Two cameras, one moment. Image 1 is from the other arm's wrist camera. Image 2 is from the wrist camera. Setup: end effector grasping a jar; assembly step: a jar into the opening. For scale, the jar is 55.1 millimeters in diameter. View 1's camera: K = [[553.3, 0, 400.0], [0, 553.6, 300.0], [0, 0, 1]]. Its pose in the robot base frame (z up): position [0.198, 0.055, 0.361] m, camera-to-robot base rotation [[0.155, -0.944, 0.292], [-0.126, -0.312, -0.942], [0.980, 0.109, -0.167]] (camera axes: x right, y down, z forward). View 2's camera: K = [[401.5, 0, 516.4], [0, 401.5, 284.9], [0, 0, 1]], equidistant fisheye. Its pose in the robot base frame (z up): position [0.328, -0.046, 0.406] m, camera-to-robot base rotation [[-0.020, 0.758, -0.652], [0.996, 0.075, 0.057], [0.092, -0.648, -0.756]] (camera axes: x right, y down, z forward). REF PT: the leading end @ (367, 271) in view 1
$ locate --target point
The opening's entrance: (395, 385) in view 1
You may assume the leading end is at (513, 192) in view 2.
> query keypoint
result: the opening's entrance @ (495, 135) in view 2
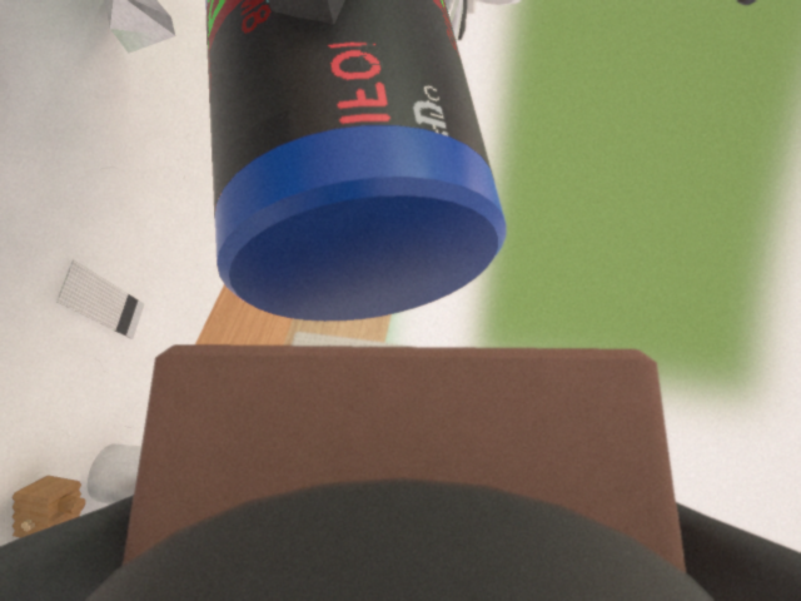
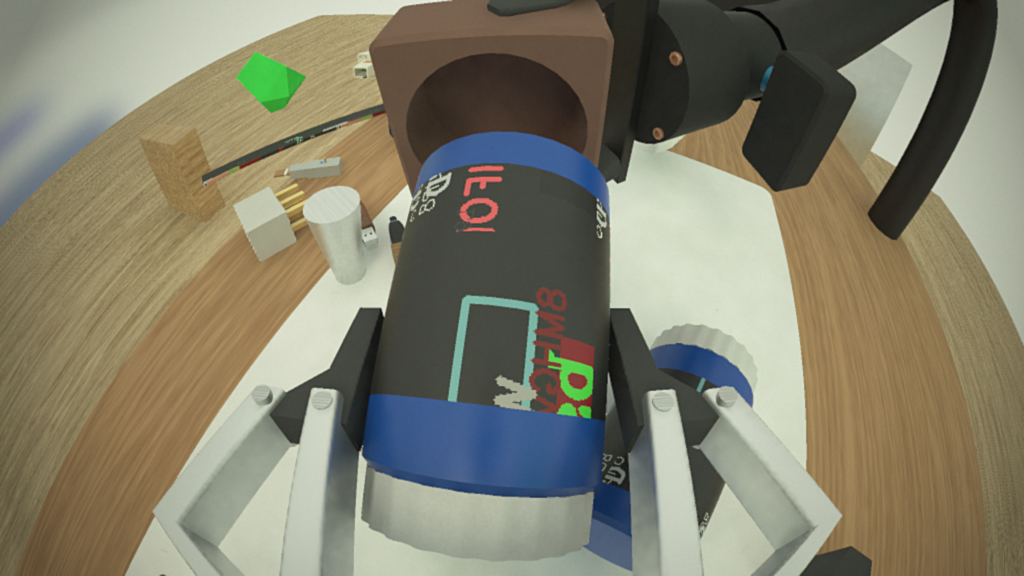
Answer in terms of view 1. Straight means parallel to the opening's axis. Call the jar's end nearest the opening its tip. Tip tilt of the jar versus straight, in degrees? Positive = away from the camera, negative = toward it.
-5°
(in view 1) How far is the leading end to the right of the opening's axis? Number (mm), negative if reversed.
-5.9
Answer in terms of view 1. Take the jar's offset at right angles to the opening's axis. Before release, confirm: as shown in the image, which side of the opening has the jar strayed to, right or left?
Left
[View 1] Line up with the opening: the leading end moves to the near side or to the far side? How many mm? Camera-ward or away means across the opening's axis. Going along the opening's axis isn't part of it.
far side, 6.0 mm
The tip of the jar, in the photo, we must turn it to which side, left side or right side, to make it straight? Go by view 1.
left
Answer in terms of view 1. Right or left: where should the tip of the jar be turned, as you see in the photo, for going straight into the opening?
left
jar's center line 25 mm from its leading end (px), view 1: (350, 164)
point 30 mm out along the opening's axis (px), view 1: (397, 242)
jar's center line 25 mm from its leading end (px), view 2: (503, 270)
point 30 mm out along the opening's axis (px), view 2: (488, 201)
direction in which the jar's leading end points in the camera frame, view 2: [0.10, -0.92, 0.38]
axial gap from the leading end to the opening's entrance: 21.0 mm
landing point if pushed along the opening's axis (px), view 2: (516, 148)
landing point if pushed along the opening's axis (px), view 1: (363, 379)
